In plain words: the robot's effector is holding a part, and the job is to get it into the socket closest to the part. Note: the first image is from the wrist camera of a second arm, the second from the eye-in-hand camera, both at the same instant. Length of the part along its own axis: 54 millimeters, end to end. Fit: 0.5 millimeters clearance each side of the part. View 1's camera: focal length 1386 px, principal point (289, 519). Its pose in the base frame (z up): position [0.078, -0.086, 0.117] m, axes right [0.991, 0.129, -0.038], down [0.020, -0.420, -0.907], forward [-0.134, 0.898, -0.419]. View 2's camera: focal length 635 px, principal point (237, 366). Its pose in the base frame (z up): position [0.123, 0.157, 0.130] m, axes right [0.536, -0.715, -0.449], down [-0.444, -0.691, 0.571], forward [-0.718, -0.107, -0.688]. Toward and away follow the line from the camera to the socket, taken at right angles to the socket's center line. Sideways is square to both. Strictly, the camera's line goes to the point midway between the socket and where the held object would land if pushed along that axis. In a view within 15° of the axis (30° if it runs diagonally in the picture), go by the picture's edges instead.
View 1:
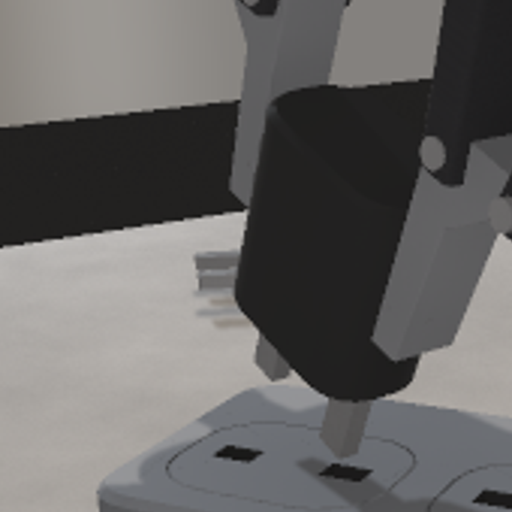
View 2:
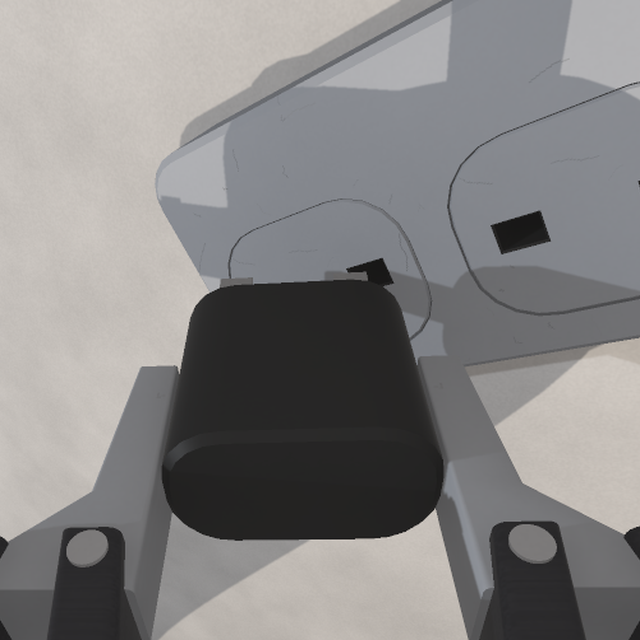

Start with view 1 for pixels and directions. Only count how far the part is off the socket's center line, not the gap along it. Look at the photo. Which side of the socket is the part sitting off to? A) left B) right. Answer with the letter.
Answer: B
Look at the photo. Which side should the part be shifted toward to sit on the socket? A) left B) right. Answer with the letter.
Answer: A
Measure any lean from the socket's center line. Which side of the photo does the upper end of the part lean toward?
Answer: The right.
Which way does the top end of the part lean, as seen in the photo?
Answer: Right
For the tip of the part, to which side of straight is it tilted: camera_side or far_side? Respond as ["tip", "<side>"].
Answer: ["tip", "far_side"]
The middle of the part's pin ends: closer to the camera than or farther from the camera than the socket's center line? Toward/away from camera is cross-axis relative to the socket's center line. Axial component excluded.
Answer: Farther
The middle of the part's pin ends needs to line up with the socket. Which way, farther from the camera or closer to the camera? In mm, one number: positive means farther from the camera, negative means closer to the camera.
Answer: -5.7
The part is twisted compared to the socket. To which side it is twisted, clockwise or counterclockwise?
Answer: Clockwise
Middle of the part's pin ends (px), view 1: (303, 408)
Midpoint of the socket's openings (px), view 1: (291, 462)
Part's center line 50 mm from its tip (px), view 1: (364, 165)
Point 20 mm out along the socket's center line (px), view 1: (286, 355)
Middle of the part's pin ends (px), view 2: (292, 282)
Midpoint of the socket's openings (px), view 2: (323, 289)
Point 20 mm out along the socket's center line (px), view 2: (285, 340)
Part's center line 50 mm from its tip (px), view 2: (300, 472)
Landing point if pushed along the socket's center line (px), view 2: (308, 264)
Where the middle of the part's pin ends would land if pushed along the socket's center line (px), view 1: (305, 450)
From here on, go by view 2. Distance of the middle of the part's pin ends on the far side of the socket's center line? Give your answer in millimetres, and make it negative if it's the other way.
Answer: -2.8
